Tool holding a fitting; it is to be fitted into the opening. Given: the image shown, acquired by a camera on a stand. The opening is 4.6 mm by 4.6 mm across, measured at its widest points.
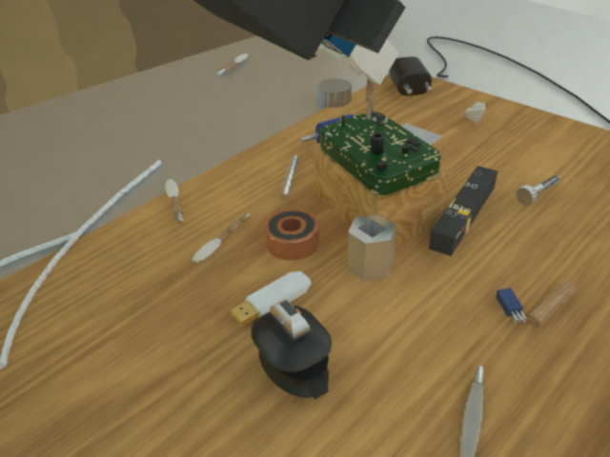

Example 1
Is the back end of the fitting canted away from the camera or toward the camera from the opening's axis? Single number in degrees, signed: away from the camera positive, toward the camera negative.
0.2

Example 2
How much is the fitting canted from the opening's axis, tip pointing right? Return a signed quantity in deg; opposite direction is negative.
-0.4

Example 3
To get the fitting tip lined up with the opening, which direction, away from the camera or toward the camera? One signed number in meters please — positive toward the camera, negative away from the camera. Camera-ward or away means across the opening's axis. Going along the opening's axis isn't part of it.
-0.001

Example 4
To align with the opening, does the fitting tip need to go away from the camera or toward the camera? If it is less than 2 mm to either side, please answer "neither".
neither

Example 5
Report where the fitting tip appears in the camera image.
(369, 117)

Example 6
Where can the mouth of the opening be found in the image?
(377, 135)

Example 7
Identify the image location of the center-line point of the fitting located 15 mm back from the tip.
(370, 95)

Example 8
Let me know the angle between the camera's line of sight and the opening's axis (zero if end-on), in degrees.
60.8

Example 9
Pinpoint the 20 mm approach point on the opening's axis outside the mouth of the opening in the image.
(379, 107)

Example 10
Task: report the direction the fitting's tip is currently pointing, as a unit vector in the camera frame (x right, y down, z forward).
[0.03, 0.78, 0.62]

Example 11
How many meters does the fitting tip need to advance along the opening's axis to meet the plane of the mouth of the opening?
0.013 m

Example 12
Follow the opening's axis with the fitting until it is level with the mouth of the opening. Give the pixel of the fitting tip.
(368, 136)
